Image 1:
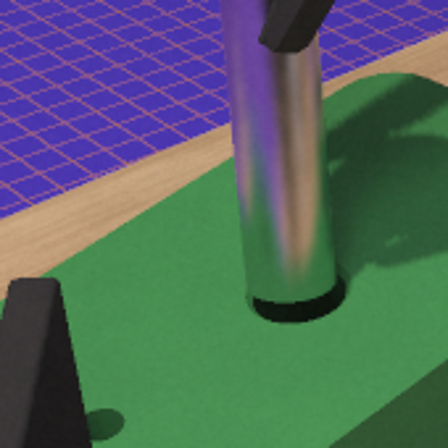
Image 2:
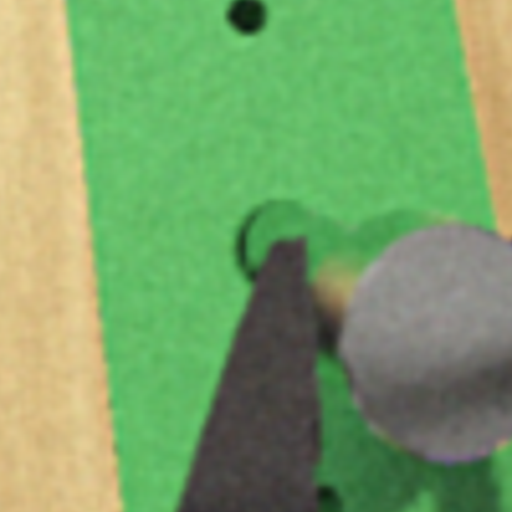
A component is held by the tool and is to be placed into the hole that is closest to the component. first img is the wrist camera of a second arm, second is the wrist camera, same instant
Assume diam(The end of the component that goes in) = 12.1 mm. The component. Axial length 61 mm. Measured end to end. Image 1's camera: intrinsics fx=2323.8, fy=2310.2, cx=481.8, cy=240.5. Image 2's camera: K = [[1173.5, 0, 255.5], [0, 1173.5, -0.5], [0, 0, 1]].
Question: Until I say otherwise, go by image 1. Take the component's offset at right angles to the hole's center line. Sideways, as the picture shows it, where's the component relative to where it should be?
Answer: Too far left

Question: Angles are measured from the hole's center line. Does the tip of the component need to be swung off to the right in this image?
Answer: Yes.

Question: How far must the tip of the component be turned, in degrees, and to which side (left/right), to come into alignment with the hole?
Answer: 5 degrees, right

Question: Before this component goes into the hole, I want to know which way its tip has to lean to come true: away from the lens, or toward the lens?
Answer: Away from the lens
